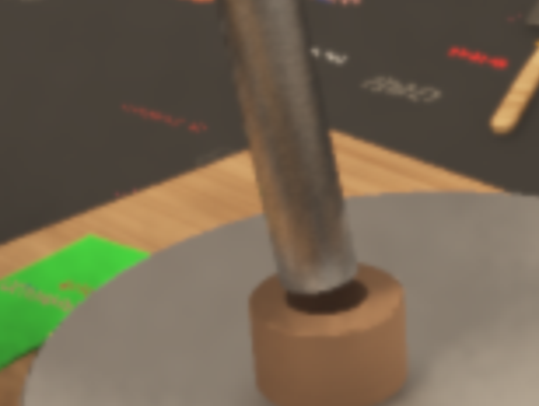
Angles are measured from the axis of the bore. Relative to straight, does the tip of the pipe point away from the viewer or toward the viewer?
toward
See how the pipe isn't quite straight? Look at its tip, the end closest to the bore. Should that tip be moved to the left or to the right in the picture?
Left
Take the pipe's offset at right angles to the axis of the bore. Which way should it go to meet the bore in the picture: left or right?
Right
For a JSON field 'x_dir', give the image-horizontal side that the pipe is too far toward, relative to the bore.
left
